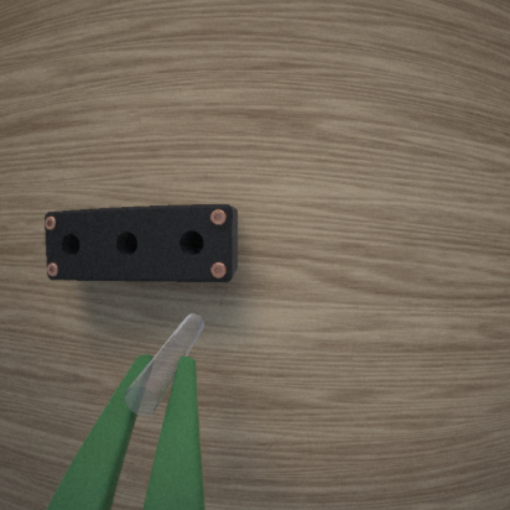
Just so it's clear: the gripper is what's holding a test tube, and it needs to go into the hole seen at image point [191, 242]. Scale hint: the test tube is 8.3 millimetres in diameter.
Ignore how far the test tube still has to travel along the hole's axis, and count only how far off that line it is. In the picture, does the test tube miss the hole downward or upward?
It misses downward in the picture.

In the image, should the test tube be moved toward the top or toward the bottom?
Top

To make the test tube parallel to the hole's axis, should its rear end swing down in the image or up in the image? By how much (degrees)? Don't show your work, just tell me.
0 degrees
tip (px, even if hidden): [194, 322]
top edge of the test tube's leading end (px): [194, 313]
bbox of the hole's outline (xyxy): [179, 230, 203, 255]
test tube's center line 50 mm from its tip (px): [159, 373]
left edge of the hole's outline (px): [179, 243]
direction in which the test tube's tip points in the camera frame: [0.01, -0.17, 0.99]
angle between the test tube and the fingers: 21 degrees

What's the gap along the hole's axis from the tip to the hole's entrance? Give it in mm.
Hard to tell from nearly end-on: about 1 to 17 mm. A look from the side would settle it.
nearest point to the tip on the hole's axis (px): [188, 244]
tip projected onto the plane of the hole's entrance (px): [197, 318]
